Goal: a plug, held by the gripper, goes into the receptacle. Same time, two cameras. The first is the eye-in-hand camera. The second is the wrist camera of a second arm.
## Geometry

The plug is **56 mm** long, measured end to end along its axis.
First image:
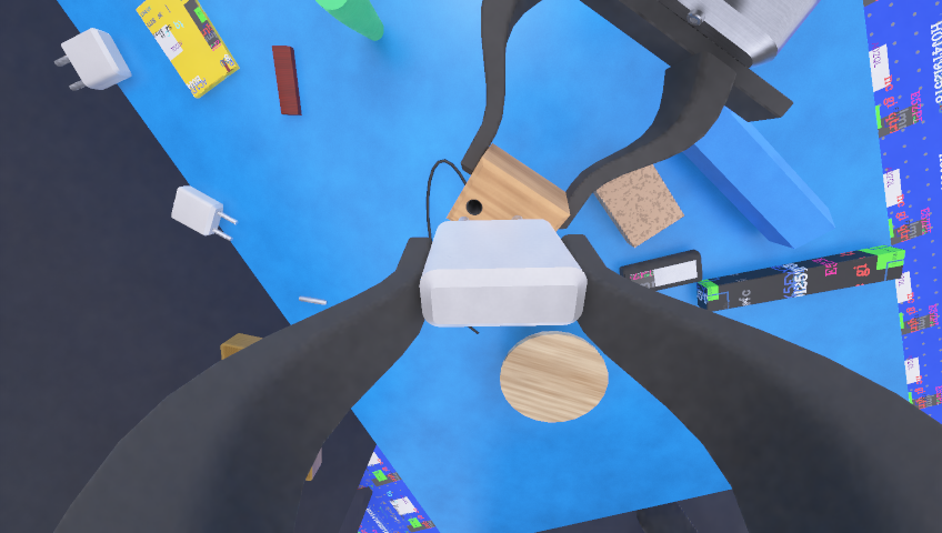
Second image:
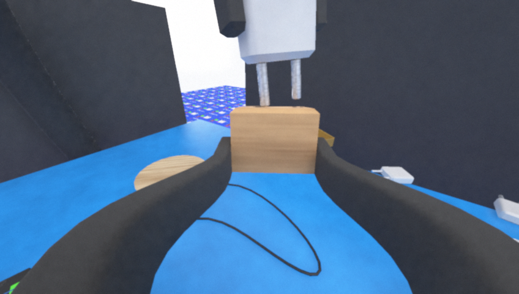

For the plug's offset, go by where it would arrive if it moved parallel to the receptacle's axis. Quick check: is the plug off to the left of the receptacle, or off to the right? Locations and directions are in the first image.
It's off to the left.

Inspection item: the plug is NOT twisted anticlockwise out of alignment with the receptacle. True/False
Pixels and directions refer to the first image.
False

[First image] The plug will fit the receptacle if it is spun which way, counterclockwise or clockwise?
clockwise

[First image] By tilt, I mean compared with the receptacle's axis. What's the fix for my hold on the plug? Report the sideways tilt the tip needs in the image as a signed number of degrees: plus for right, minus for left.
8.6°

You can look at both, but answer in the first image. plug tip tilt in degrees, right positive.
-8.6

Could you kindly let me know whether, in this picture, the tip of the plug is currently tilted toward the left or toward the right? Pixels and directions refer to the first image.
The tip is tilted toward the left.

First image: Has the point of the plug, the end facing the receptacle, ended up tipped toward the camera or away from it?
Away from it

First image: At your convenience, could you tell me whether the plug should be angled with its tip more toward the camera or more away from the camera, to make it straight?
Toward

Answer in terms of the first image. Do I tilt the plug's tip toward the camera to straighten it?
Yes.
